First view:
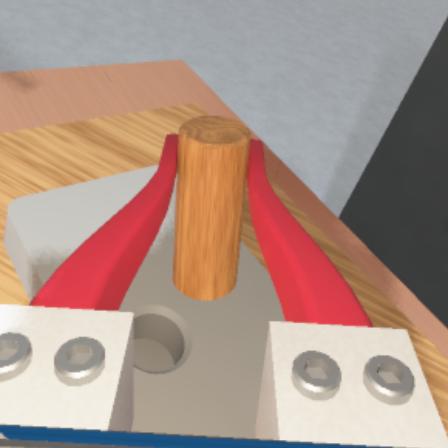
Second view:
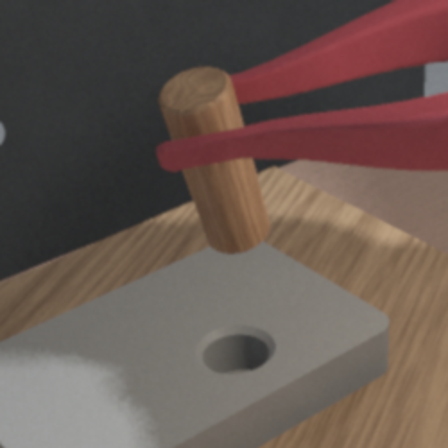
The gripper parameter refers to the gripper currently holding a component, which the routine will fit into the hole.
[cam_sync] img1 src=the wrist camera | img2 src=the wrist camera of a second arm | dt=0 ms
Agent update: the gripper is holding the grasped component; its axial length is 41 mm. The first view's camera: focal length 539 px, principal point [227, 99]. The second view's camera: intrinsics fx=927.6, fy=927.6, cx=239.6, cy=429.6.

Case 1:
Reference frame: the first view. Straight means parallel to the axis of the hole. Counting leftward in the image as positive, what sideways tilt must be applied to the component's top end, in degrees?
-14°
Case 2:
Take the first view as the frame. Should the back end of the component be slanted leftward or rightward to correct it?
It should be slanted rightward.
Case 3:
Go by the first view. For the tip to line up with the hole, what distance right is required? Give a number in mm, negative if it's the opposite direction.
-6.6
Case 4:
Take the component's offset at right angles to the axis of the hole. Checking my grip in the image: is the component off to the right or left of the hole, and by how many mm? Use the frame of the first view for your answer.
Right, 6.6 mm
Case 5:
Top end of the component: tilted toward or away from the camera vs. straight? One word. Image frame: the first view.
away
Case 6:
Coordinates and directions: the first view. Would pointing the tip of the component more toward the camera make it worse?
Yes
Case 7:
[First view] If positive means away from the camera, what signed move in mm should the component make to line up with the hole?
+2.0 mm
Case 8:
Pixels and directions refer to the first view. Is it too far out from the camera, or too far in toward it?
Too far in toward the camera, 2.0 mm.
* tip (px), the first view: [204, 279]
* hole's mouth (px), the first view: [155, 337]
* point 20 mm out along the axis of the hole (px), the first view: [172, 291]
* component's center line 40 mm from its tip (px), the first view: [214, 134]
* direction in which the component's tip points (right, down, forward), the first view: [-0.07, 0.92, 0.38]
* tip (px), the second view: [238, 233]
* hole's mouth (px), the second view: [235, 348]
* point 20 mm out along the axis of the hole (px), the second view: [228, 284]
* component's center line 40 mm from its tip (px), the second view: [195, 93]
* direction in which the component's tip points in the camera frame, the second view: [0.23, 0.57, 0.79]
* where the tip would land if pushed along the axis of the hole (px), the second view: [248, 334]
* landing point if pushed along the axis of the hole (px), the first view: [175, 352]
